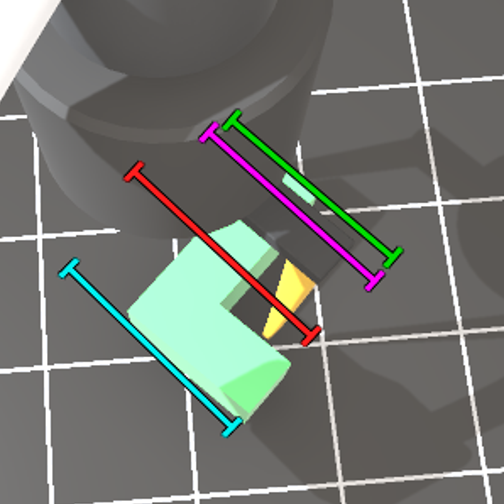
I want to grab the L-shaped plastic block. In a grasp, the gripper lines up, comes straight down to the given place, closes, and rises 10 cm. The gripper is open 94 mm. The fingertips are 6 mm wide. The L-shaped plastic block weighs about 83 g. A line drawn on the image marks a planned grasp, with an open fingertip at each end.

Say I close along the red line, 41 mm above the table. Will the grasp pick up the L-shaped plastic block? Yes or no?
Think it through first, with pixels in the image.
Open fingertips: (133, 171) and (311, 336)
Way in: clear.
Between the pads: nothing. They close 12 mm short of it.
Answer: No
